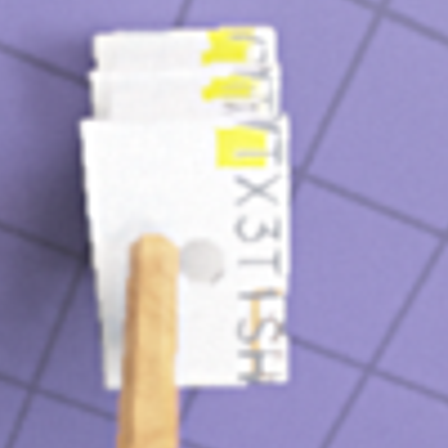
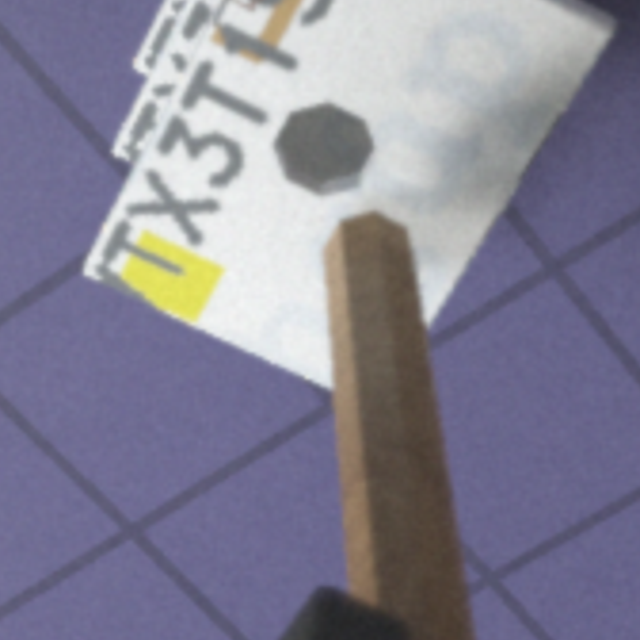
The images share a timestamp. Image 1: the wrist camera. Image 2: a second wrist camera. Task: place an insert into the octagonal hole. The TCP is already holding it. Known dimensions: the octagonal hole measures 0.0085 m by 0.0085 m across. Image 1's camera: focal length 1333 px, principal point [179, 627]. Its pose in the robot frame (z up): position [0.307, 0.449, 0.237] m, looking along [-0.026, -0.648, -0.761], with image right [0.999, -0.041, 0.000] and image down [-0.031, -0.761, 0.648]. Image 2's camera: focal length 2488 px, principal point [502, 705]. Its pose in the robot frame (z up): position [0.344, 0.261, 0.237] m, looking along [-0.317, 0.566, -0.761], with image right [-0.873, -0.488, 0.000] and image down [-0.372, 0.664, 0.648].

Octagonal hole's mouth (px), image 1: [199, 264]
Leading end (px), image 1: [154, 254]
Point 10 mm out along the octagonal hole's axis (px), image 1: [200, 293]
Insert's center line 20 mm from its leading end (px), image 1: [151, 337]
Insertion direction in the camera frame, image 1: [0.00, -0.65, 0.76]
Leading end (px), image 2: [369, 255]
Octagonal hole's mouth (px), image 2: [324, 150]
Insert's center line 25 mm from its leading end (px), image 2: [384, 380]
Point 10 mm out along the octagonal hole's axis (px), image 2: [318, 208]
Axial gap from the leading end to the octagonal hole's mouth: 0.5 cm
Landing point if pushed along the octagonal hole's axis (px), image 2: [371, 223]
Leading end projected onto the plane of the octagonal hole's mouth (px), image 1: [154, 239]
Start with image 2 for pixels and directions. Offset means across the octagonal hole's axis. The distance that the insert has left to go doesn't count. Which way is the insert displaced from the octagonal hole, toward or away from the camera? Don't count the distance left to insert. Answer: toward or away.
away
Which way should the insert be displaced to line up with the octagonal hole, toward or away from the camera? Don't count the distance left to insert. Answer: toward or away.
toward
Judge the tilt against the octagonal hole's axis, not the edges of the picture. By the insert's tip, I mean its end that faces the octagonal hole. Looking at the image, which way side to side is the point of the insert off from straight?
Left
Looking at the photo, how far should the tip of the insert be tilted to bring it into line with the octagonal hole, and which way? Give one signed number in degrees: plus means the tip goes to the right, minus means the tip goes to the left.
4°
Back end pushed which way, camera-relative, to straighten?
Away from the camera.
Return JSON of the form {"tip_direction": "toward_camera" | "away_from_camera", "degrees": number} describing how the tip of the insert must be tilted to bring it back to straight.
{"tip_direction": "toward_camera", "degrees": 8}
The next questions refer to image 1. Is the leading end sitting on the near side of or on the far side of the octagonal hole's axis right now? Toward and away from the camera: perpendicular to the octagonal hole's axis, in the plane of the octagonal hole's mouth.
Near side
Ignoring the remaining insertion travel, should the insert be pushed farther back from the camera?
Yes.
